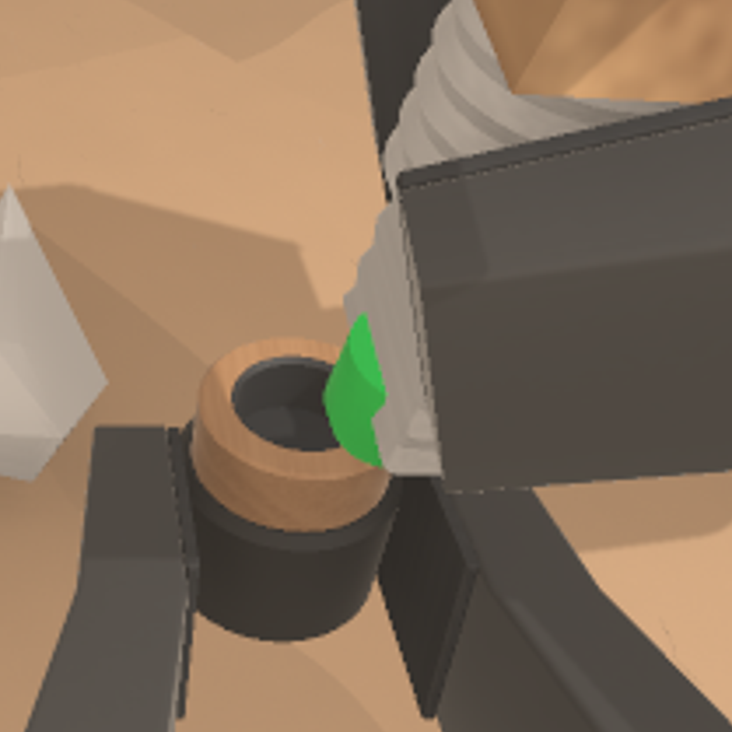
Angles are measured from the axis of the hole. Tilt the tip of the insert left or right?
Right
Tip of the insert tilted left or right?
Left
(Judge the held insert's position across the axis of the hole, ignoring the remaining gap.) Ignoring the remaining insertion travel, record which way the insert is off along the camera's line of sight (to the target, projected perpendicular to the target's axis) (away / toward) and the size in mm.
Toward, 10.5 mm
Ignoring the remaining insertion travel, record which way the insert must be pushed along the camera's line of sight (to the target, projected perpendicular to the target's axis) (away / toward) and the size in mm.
Away, 10.5 mm
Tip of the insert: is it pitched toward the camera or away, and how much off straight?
Away, 7°
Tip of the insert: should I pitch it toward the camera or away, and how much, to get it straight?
Toward, 7°
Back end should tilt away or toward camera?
away
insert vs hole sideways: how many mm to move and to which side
6.9 mm, left
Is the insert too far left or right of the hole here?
right
